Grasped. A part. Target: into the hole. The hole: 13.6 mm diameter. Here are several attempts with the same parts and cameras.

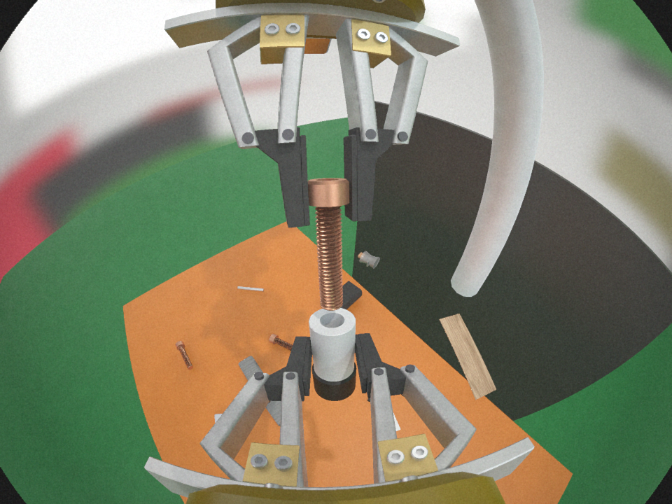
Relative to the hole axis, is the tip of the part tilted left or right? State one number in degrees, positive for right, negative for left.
0.0
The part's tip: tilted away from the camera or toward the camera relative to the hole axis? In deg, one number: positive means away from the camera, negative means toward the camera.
0.0
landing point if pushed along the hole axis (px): [332, 320]

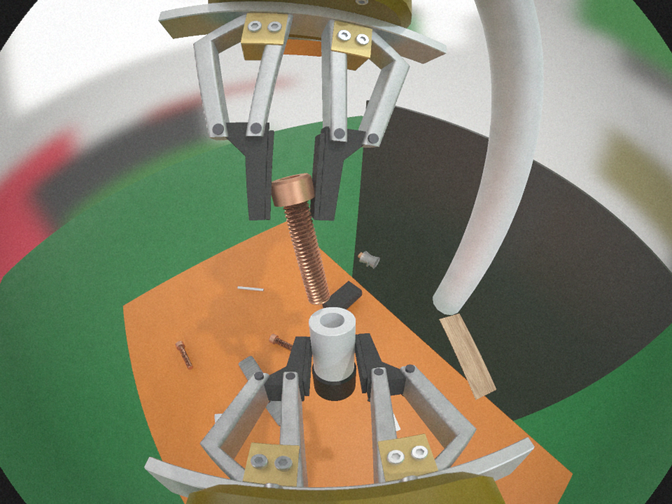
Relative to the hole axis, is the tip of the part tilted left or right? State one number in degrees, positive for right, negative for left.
+9.2
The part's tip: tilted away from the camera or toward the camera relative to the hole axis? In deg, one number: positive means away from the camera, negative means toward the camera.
+2.3
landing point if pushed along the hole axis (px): [320, 317]

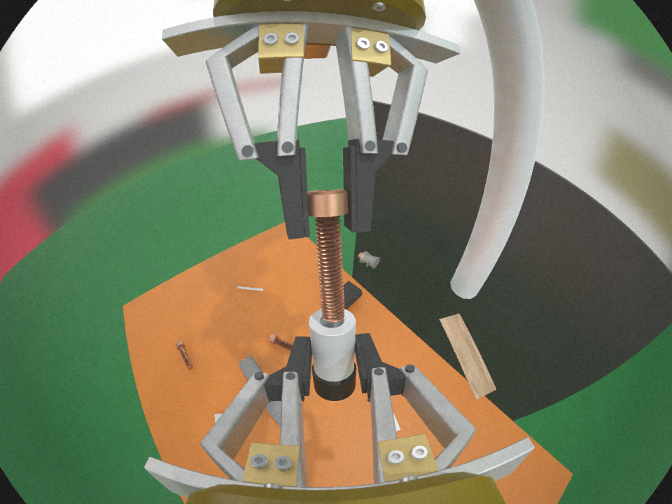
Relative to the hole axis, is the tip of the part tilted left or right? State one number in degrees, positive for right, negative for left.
+1.3
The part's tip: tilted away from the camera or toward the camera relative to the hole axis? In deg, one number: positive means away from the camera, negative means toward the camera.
-5.1
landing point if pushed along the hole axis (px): [333, 324]

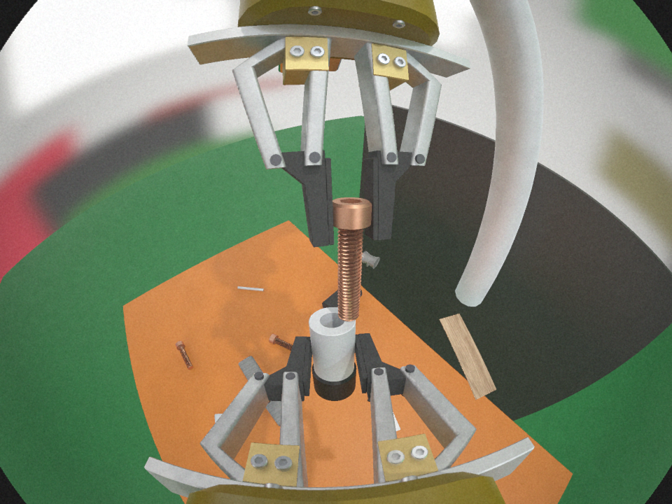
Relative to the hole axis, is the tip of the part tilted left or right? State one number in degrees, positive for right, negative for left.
-1.0
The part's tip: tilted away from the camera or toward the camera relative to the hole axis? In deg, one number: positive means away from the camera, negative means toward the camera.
+2.2
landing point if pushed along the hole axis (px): [348, 315]

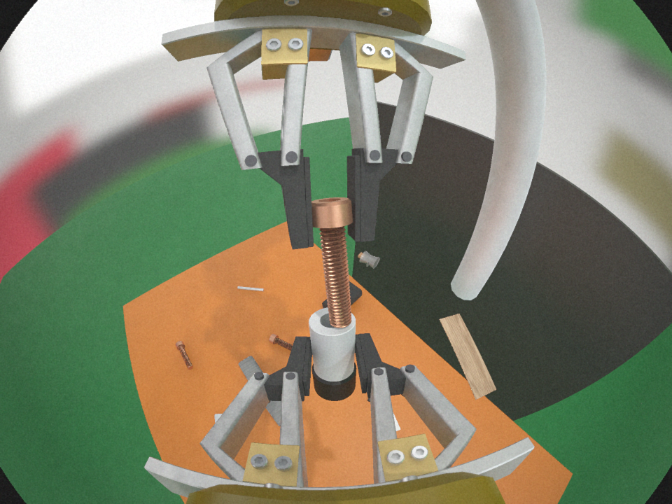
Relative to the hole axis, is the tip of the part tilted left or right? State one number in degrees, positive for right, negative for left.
+3.5
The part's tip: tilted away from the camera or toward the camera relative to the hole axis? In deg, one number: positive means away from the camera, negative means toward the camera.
-2.3
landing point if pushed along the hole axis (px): [340, 323]

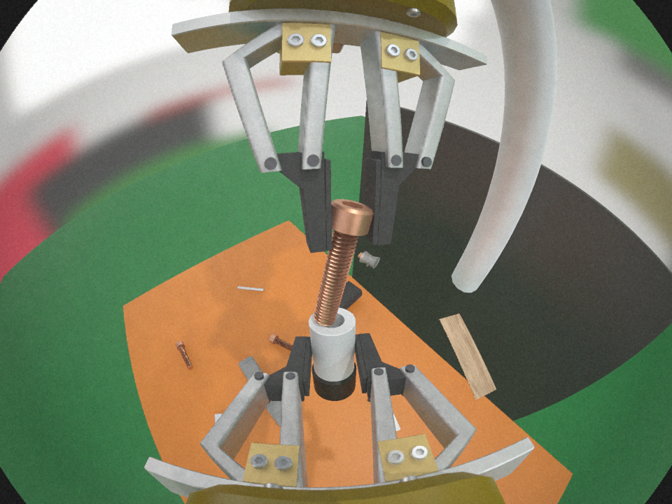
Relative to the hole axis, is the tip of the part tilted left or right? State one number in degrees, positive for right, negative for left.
-13.4
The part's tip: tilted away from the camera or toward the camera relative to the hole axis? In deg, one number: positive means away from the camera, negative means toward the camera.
+3.6
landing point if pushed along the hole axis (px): [324, 321]

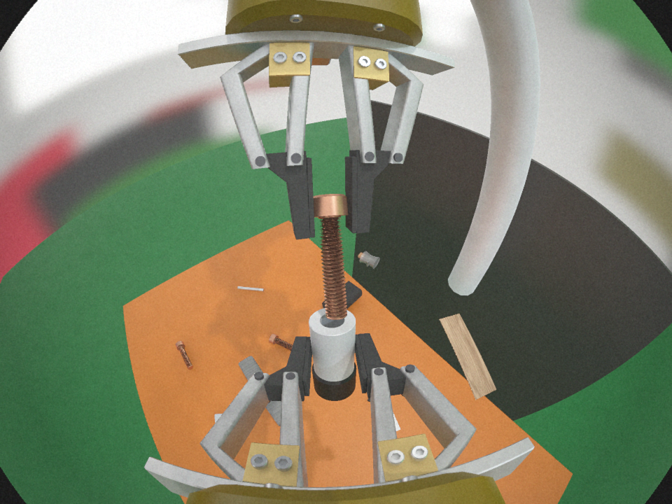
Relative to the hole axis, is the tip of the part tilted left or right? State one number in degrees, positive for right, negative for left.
+2.2
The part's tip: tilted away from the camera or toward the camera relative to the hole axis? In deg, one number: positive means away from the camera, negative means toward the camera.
-15.0
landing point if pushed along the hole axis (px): [336, 319]

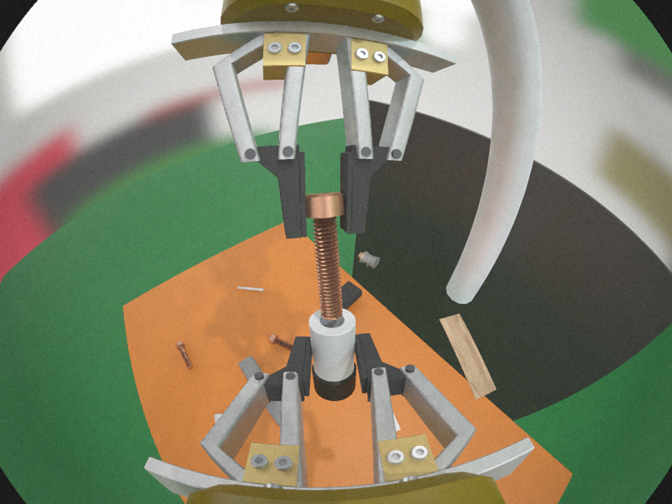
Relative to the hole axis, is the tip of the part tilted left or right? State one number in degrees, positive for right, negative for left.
+2.1
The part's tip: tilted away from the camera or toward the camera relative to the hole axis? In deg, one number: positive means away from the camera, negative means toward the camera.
-6.8
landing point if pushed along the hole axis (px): [332, 320]
